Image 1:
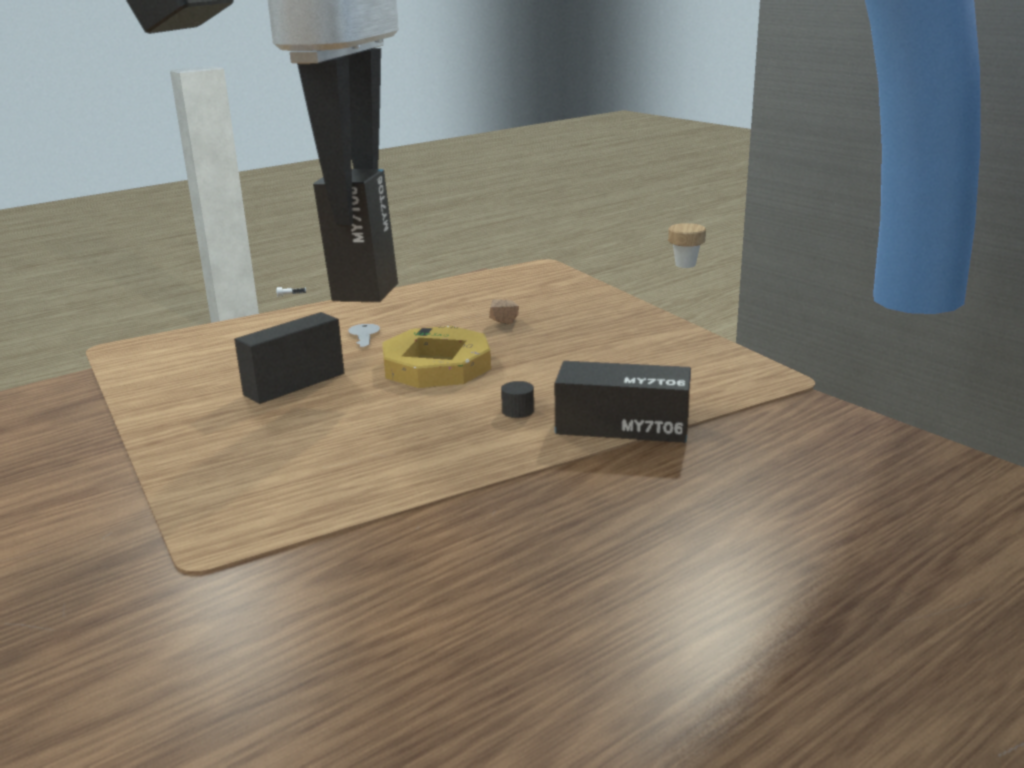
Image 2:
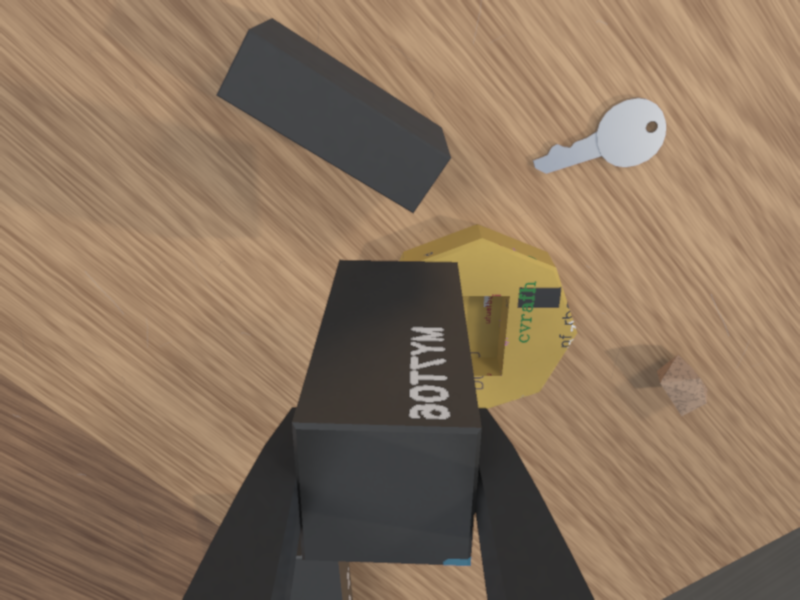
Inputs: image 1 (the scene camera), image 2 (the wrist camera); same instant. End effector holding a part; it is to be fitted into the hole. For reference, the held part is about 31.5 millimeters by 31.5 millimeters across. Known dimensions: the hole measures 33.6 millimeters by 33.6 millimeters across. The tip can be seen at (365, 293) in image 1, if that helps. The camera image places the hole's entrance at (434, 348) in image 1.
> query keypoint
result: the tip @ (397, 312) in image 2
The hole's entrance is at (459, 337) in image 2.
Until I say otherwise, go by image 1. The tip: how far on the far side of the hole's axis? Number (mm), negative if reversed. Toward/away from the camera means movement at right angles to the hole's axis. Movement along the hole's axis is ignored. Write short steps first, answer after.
Image 1: tip at (365, 293), hole at (434, 348)
Image 2: tip at (397, 312), hole at (459, 337)
Let g be the gap along the axis, d the offset away from image 1's camera, and s the offset to the right in image 1
s ≈ -40.0 mm
In image 1 it looks 36.2 mm out along the axis: 0.93 g + 0.37 d + 0.01 s = 36.2
In image 2 it looks -15.4 mm across the axis (right is positive): 0.99 d + 0.16 s = -15.4
Solving: g = 43.0 mm, d = -9.1 mm
So: -9.1

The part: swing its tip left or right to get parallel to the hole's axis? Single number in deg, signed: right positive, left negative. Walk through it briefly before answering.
Tip at (365, 293)
50 mm back along its center line: (354, 213)
If it were straight, that would be at (358, 212)
The difference has a component of 3.7 px left
At about 1.72 px/mm, that's 3.7 / 1.72 = 2.2 mm
Its tail end leans asin(2.2 / 50) = 3° that way, so its tip points right
So: -3

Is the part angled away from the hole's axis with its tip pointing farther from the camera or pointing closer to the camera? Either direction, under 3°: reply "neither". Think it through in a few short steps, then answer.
If it were straight, the part would be seen about 72° from end-on
It's seen about 70° from end-on
Its tail end leans 72 - 70 = 2° closer to the camera, so its tip points farther from the camera
So: neither
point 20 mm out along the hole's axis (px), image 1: (432, 319)
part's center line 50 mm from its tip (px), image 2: (390, 422)
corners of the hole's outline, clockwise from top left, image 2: (413, 295), (509, 296), (502, 376), (411, 375)
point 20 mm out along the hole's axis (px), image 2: (464, 368)
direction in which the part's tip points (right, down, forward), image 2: [0.04, -0.42, 0.90]
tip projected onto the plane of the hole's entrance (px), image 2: (396, 250)
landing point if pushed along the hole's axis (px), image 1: (371, 358)
